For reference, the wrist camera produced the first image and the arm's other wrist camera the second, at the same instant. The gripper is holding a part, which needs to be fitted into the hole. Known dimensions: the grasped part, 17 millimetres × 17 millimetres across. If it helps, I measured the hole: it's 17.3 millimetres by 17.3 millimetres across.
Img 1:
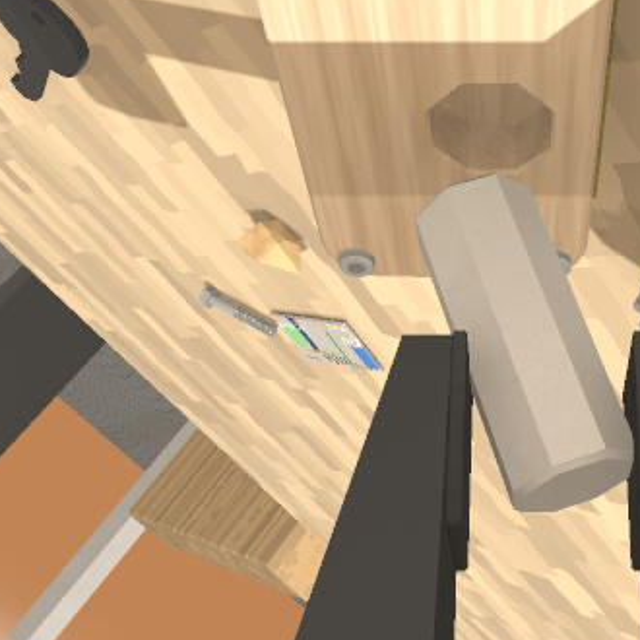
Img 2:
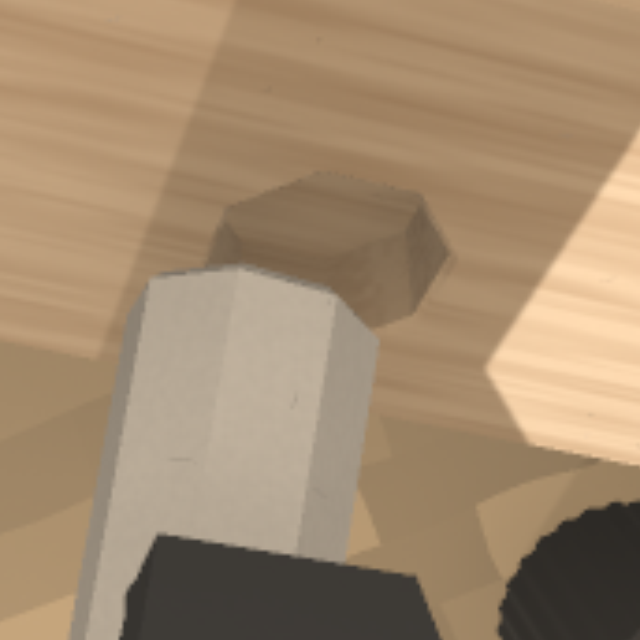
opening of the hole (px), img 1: (491, 131)
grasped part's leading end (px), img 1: (471, 211)
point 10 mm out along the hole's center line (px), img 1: (489, 185)
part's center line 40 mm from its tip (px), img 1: (565, 453)
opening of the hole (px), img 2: (325, 268)
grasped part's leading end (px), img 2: (253, 316)
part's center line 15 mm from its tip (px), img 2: (220, 513)
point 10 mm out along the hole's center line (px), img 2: (330, 371)
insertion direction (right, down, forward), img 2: [0.00, -0.88, 0.47]
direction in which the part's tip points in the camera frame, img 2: [0.16, -0.97, 0.18]
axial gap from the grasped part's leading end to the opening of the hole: 9 mm
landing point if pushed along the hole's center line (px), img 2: (251, 223)
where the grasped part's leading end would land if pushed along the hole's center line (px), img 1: (472, 164)

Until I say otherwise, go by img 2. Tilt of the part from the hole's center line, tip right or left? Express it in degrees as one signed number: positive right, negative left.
10.8

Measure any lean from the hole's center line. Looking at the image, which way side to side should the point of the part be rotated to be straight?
Left

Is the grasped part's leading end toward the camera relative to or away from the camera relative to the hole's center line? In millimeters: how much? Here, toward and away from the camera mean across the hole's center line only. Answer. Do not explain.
toward, 5 mm

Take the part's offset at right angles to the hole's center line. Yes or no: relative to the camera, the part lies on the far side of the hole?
No

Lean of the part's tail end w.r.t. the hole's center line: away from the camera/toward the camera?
away

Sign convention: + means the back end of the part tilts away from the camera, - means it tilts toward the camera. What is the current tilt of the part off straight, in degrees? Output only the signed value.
+16.5

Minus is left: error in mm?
-5 mm

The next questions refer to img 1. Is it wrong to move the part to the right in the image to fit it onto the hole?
No

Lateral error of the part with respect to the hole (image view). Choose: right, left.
Left
